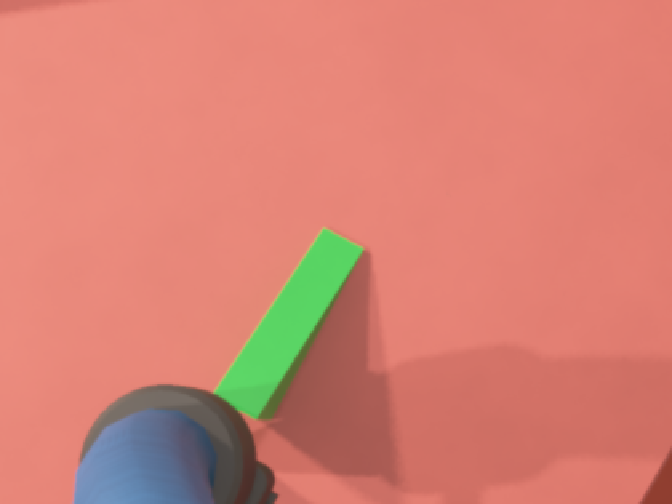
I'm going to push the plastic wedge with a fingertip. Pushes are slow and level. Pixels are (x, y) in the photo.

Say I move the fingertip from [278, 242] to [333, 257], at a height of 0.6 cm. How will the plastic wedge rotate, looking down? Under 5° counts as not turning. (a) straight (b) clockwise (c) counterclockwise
b
